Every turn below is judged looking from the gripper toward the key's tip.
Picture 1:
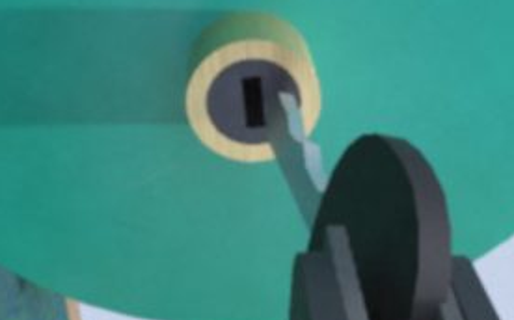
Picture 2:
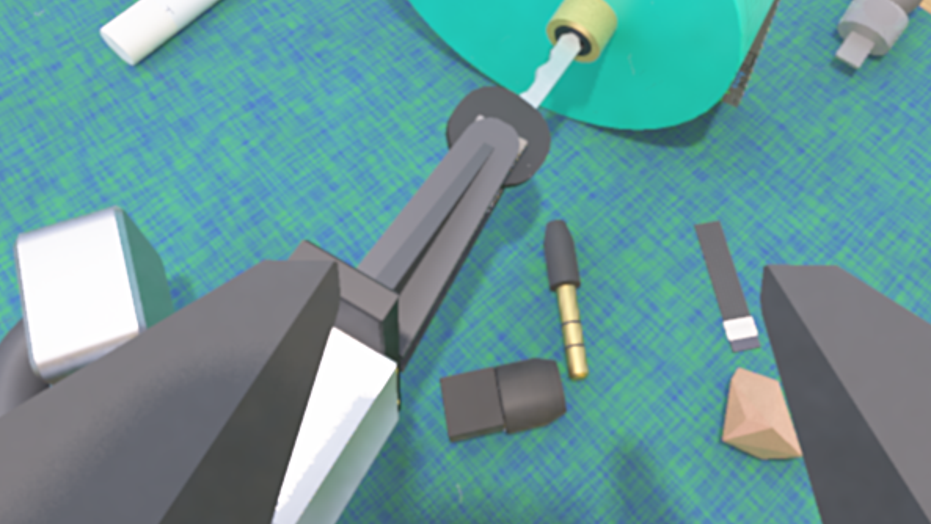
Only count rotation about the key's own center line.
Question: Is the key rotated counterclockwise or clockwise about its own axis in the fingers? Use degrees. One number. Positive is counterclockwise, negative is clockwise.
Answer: -12
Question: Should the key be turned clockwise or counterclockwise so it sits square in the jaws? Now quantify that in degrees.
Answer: 12° counterclockwise
